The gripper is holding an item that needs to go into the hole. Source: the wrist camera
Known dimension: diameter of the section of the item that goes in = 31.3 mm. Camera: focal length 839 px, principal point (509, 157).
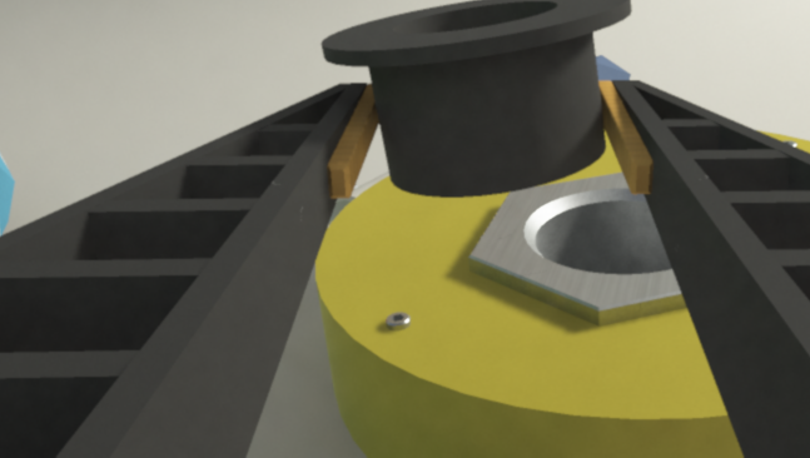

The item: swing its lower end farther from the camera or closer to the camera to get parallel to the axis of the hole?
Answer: Farther

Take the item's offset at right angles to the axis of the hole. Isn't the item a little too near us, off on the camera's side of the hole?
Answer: Yes

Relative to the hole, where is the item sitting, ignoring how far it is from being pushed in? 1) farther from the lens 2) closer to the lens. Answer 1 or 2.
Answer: 2
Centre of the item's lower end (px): (497, 158)
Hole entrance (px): (622, 226)
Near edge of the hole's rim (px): (630, 268)
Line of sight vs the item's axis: 73°
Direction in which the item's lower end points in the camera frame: [0.14, 0.95, 0.29]
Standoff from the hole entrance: 28.6 mm
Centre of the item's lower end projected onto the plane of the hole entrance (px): (510, 329)
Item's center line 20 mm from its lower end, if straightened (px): (487, 20)
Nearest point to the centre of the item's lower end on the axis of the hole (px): (619, 84)
